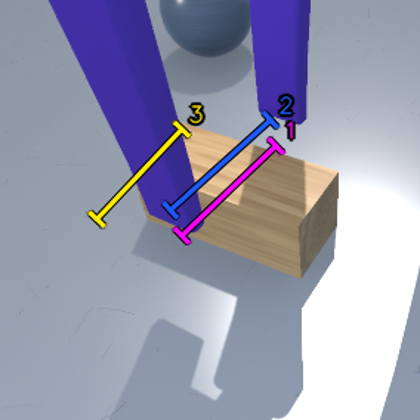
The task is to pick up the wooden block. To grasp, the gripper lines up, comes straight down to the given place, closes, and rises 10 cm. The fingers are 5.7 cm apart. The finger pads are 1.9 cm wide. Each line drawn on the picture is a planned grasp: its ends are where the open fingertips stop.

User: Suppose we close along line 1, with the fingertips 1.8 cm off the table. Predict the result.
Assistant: It's held firmly, and lifts cleanly.
